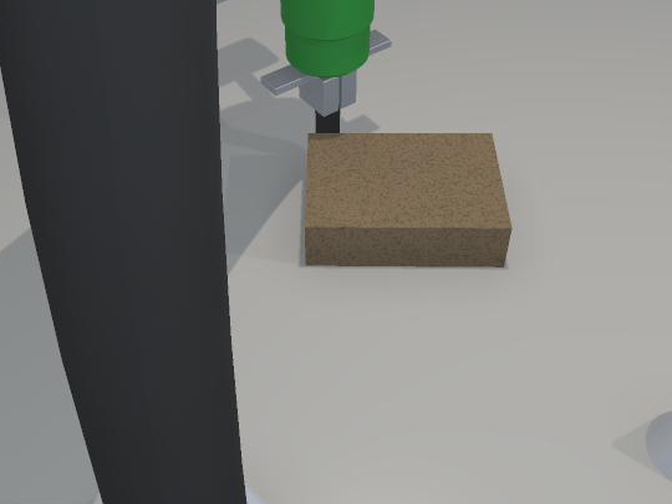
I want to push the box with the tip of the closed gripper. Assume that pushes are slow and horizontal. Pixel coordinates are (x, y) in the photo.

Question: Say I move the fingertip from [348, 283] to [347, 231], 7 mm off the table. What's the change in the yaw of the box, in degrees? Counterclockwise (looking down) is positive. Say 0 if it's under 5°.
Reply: -19
